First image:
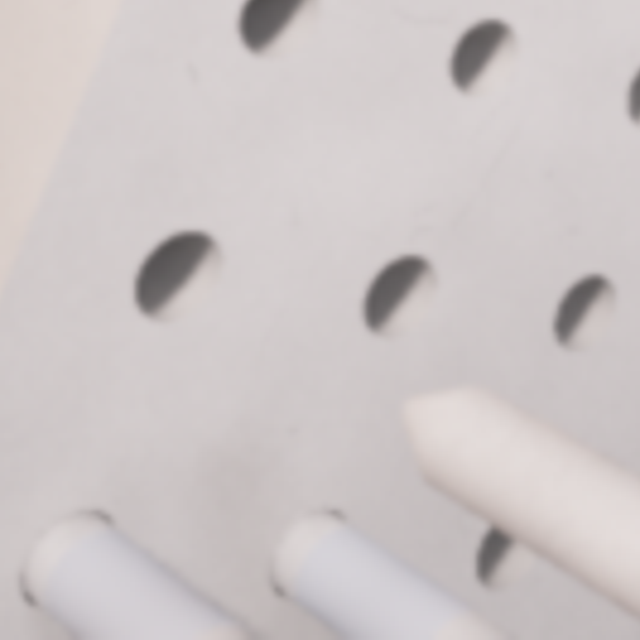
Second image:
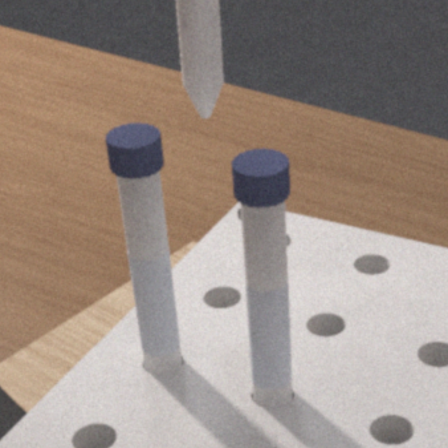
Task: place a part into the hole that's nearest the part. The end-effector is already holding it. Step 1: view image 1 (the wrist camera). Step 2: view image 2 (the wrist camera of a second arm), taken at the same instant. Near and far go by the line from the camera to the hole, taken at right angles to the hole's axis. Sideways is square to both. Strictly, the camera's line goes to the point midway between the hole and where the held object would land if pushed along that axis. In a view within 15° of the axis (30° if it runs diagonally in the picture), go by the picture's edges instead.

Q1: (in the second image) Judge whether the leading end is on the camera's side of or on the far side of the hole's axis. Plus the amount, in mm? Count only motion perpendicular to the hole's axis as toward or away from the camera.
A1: Far side, 0.7 mm
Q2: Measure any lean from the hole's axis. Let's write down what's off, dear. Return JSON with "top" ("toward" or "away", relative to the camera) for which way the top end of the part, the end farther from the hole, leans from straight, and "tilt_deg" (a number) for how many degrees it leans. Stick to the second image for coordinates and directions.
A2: {"top": "toward", "tilt_deg": 2}
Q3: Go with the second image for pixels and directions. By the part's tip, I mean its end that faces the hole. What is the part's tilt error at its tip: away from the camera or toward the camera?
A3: The tip is off by 2° away from the camera.
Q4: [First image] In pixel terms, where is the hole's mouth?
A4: [179, 276]
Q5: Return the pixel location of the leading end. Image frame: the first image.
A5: [413, 408]
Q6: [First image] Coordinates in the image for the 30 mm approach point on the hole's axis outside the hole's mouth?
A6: [333, 365]
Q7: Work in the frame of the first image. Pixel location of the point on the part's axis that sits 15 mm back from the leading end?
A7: [516, 470]
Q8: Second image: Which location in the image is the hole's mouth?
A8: [222, 297]
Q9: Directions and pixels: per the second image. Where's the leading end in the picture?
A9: [205, 116]
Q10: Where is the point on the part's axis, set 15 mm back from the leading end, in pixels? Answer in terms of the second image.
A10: [200, 45]
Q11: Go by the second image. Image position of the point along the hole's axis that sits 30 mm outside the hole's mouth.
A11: [212, 179]
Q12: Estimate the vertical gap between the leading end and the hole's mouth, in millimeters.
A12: 43.9 mm
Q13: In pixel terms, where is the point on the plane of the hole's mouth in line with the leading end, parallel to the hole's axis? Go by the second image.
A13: [220, 295]
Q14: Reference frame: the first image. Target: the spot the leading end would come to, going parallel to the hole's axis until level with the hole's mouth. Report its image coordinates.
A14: [175, 271]
